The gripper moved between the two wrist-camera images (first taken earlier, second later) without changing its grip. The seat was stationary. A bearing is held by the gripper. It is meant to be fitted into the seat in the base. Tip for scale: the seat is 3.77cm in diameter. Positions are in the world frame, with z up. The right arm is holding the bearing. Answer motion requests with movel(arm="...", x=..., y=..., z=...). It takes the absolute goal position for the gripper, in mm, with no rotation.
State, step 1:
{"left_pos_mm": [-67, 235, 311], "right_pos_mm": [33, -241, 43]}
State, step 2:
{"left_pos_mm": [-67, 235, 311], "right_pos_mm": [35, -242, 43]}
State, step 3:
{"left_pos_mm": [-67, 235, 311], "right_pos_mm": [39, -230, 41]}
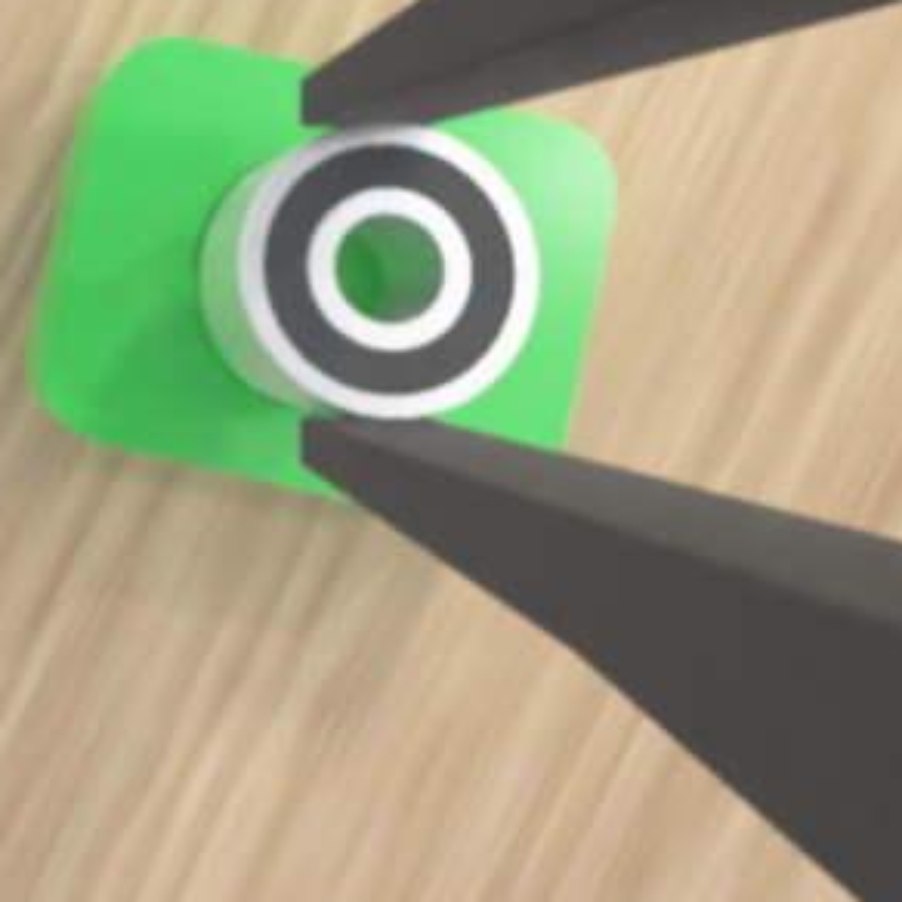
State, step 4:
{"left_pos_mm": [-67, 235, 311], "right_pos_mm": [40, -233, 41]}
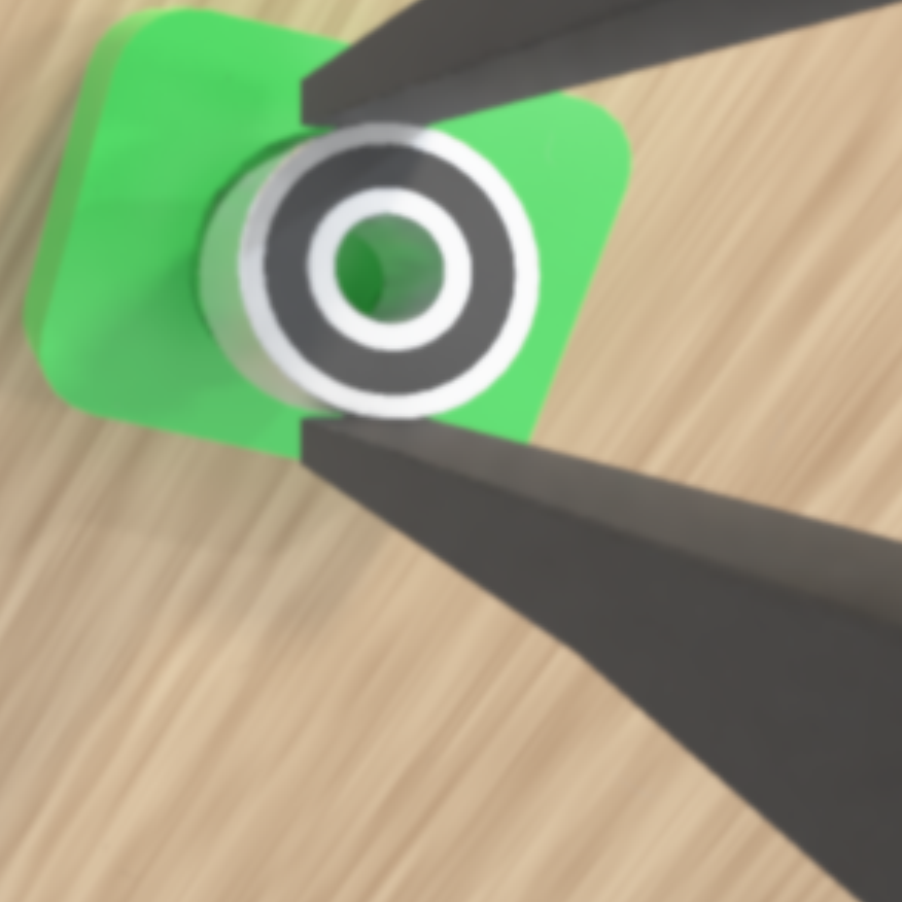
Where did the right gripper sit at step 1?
[33, -241, 43]
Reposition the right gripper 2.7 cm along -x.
movel(arm="right", x=13, y=-233, z=41)
